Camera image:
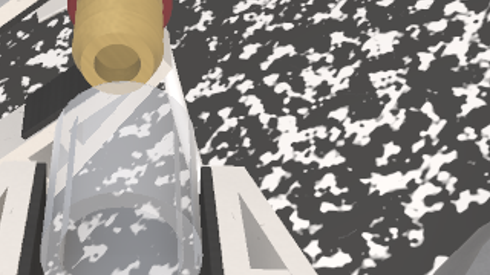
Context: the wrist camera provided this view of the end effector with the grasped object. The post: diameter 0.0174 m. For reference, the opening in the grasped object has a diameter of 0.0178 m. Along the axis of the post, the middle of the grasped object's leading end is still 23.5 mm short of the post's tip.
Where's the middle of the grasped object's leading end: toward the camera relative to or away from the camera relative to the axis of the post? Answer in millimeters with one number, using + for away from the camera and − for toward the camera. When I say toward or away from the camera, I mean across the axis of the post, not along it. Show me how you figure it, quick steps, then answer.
Leading end at (124, 138), post at (117, 64)
Gap along the axis ≈ 23.5 mm
Pushed straight on, it lands at (126, 61)
Its miss has a component of 3.2 px toward the camera
Scale that way ≈ 4.6 px/mm
Offset = 3.2 / 4.6 = 0.7 mm
=> -0.7
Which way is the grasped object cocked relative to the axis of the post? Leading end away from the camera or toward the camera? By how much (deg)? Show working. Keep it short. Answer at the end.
If it were straight, the grasped object would be seen about 37° from end-on
It's seen about 37° from end-on
Its tail end leans 37 - 37 = 0°
=> 0 deg
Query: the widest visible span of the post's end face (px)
74 px
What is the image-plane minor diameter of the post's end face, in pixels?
62 px
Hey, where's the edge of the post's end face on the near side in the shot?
(118, 32)
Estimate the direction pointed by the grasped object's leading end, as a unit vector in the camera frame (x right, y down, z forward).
[0.00, -0.44, 0.90]
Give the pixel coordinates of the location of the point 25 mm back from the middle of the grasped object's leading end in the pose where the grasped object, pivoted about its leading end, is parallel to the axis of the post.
(121, 243)
